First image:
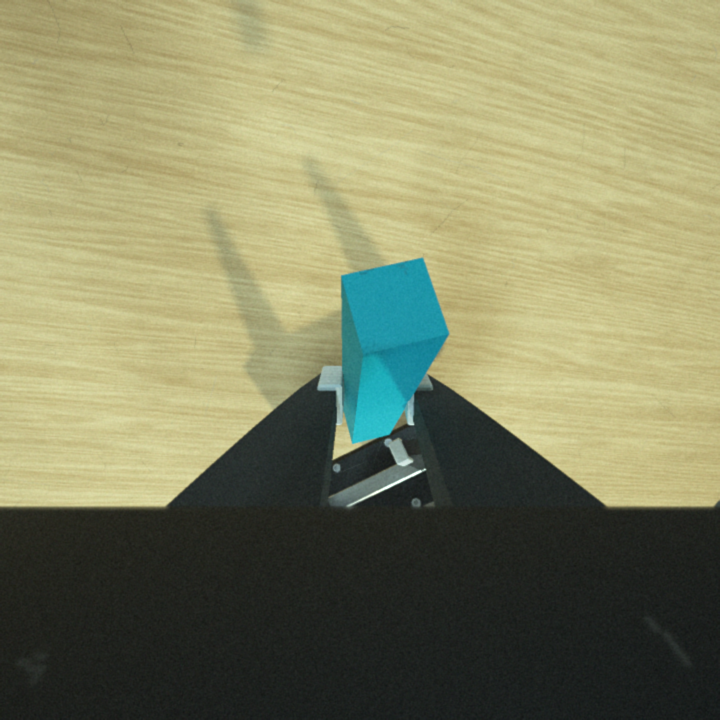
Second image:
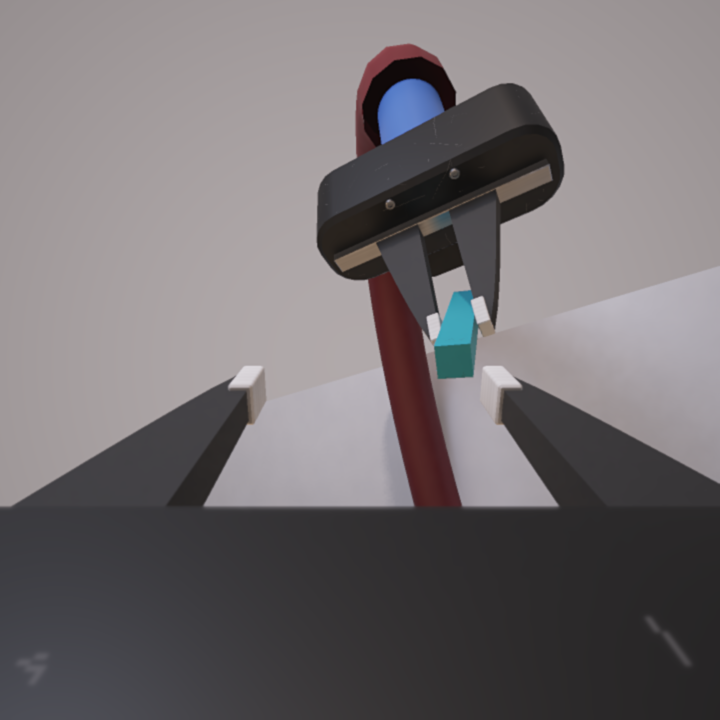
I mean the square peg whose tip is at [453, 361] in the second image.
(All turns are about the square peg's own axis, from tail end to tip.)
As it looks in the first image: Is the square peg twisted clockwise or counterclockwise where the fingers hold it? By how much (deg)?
Counterclockwise, 15°
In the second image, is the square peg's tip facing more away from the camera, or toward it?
Toward
